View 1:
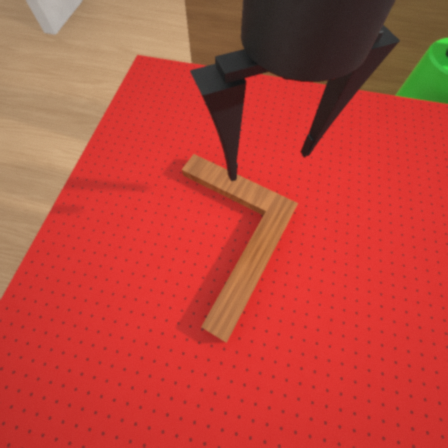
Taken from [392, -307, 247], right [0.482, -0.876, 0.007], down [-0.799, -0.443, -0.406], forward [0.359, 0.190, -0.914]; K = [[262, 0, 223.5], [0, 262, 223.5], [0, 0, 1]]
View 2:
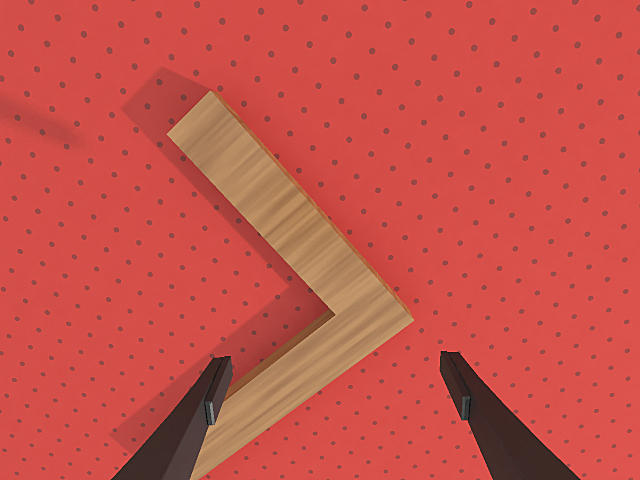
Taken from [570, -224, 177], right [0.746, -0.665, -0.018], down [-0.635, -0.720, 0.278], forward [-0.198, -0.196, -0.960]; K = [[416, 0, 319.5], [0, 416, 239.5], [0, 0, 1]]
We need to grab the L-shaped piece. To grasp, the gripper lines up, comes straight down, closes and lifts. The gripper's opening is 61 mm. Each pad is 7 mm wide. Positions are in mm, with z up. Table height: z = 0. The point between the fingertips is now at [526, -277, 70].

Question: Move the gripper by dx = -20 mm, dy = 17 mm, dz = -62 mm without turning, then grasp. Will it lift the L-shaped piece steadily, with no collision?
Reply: No.

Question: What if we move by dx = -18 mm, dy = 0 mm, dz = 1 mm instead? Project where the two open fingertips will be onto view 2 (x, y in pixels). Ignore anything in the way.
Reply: [189, 401] and [393, 397]

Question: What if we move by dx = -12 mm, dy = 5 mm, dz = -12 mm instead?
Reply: [202, 354] and [388, 350]

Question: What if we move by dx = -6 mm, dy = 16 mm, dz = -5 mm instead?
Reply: [184, 334] and [387, 329]

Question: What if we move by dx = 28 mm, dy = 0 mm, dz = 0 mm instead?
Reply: [304, 308] and [522, 302]
